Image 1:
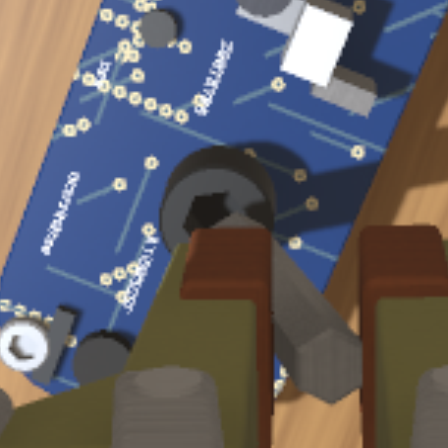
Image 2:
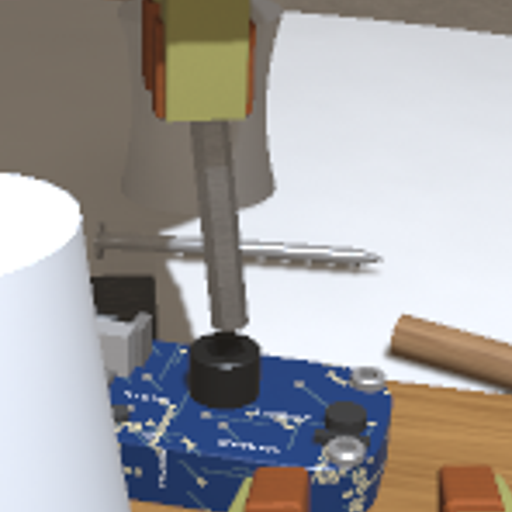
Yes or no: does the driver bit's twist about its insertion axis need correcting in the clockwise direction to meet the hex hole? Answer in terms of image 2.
Yes
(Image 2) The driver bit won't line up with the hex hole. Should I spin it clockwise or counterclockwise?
Spin it 23.1° clockwise.
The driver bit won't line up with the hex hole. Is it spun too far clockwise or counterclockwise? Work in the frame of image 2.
It's spun 23.1° too far counterclockwise.
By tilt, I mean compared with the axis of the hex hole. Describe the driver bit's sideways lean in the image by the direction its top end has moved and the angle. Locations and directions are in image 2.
Left, 6.7°
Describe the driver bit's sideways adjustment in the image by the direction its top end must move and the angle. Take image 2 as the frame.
Right, 6.7°
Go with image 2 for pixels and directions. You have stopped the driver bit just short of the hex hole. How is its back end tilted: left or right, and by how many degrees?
Left, 6.7°
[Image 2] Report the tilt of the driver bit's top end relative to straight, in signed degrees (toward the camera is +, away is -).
-9.6°
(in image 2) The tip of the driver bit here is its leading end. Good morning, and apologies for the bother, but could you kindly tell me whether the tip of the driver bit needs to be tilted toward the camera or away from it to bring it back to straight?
Away
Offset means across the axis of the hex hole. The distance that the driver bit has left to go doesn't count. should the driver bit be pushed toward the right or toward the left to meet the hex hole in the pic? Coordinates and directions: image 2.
toward the left
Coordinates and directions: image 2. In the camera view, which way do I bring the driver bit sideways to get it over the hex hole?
To the left
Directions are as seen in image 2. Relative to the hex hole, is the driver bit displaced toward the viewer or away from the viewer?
Away from the viewer
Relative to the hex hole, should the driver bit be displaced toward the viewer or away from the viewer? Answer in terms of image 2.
Toward the viewer
